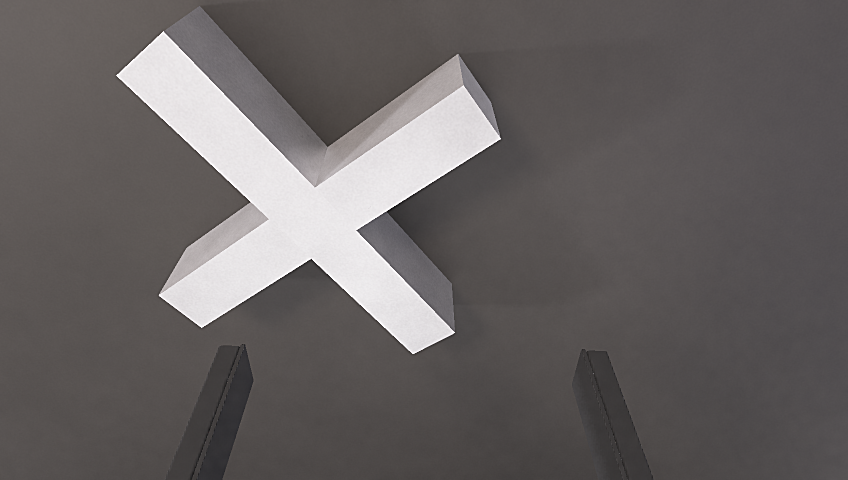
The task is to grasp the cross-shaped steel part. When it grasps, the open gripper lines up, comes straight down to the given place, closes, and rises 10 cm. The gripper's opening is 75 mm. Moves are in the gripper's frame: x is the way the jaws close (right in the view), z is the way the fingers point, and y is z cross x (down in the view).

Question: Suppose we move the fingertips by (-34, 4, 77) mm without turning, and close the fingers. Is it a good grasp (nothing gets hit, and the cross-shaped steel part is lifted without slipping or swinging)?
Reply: Yes

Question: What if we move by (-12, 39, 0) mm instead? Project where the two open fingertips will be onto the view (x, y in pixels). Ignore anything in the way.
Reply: (226, 461) and (504, 464)

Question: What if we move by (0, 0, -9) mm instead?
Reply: (239, 393) and (585, 397)
